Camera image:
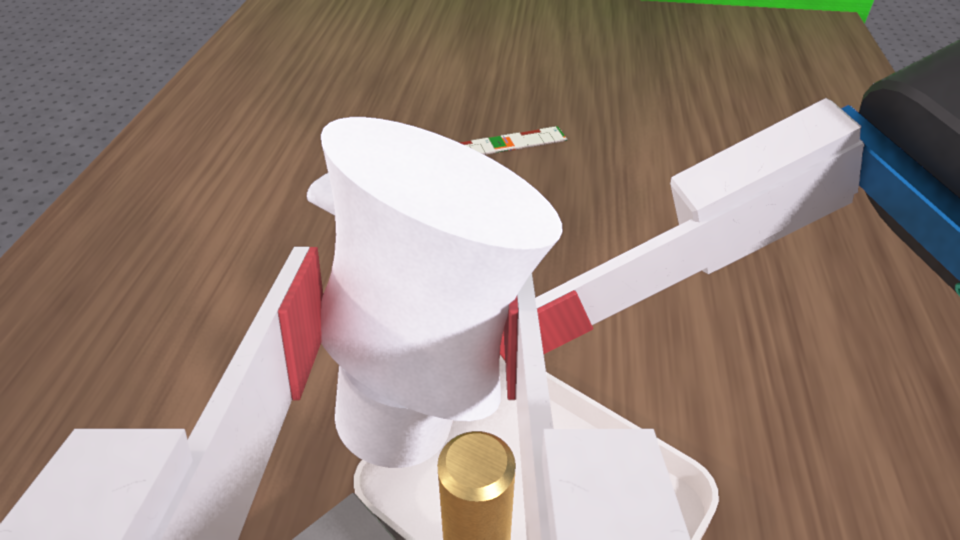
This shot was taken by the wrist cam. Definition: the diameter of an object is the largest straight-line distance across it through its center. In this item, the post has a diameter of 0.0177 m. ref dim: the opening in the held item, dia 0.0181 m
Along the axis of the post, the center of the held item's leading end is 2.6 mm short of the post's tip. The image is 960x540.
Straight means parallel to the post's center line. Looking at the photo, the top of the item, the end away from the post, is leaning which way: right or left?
right
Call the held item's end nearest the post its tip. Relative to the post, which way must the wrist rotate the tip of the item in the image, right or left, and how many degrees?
Right, 11 degrees
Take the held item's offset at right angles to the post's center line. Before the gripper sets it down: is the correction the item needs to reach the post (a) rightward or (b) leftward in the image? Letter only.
a
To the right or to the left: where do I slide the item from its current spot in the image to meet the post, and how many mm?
To the right, 17.8 mm
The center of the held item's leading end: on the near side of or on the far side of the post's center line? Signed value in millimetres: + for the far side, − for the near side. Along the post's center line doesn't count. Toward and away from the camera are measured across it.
11.7
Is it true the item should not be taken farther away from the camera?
Yes
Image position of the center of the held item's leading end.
[393, 416]
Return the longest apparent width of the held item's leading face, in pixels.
116 px
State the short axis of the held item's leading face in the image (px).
97 px
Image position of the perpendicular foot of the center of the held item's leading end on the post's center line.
[476, 453]
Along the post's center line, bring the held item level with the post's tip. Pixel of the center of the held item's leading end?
[394, 423]
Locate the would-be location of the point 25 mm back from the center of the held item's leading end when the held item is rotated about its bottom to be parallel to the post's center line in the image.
[383, 346]
